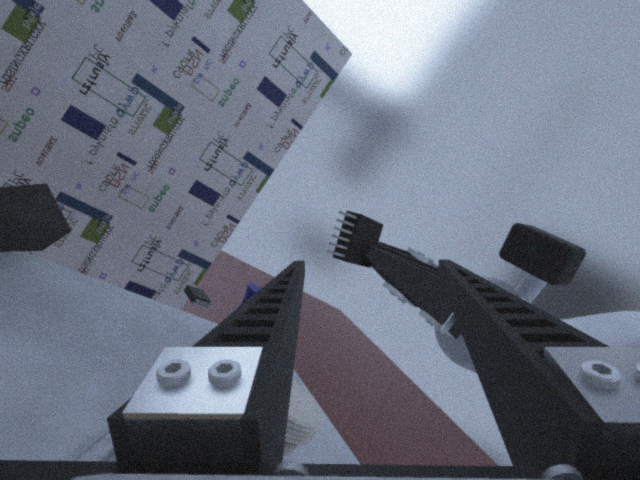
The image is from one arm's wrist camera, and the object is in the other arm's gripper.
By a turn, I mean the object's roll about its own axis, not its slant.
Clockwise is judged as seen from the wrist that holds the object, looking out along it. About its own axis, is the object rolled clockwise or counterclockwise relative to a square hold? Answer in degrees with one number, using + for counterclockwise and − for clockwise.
-16

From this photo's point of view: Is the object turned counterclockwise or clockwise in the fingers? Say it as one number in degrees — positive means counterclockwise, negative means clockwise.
16
